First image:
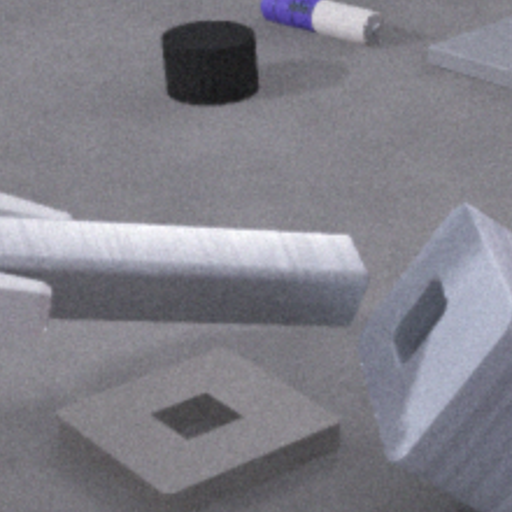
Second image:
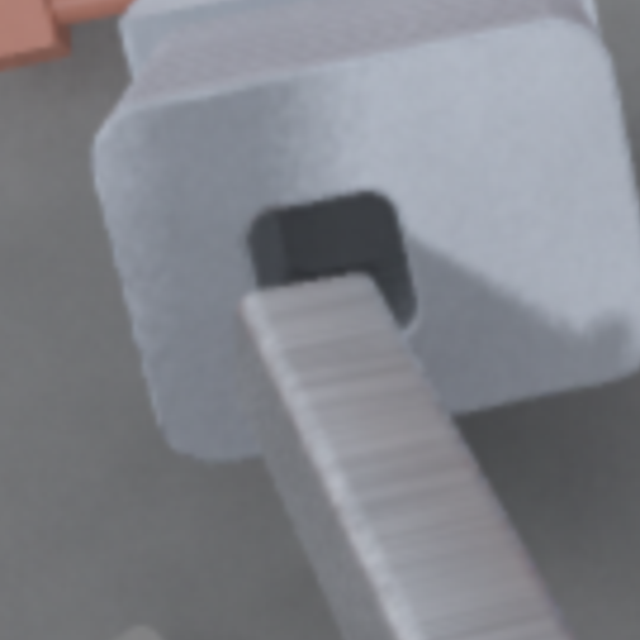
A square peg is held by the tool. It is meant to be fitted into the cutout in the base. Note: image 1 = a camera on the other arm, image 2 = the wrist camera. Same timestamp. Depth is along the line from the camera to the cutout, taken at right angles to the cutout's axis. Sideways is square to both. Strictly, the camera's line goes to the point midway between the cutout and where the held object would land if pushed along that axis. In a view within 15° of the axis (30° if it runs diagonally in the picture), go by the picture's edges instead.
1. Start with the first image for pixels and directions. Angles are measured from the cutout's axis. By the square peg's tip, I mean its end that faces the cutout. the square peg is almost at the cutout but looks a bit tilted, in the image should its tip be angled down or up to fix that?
its tip should be angled down.
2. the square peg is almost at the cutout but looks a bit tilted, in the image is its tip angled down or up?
its tip is angled up.
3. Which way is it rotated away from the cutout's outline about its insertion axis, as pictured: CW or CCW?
CW
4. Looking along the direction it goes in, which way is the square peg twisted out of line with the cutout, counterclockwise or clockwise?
It's twisted 11° clockwise out of line.
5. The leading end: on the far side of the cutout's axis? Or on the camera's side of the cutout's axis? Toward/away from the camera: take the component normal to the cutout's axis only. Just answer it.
Far side
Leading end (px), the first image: [351, 281]
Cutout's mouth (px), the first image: [417, 320]
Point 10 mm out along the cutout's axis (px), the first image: [371, 291]
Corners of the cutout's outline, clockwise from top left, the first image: [434, 272], [448, 307], [400, 369], [388, 332]
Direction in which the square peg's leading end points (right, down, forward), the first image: [0.88, -0.06, 0.47]
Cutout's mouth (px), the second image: [332, 275]
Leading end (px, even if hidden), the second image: [302, 335]
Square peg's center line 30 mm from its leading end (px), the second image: [424, 575]
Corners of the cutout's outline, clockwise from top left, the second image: [240, 218], [391, 186], [423, 330], [274, 362]
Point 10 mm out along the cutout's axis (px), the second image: [328, 308]
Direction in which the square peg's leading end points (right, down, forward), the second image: [-0.41, -0.52, 0.75]
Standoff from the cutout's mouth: 13.0 mm
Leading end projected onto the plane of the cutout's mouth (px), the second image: [309, 291]
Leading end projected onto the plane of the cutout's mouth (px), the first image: [411, 319]
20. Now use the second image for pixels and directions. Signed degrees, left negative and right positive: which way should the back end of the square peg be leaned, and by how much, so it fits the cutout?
-22°
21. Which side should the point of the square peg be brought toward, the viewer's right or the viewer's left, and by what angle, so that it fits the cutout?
The viewer's right, 22°
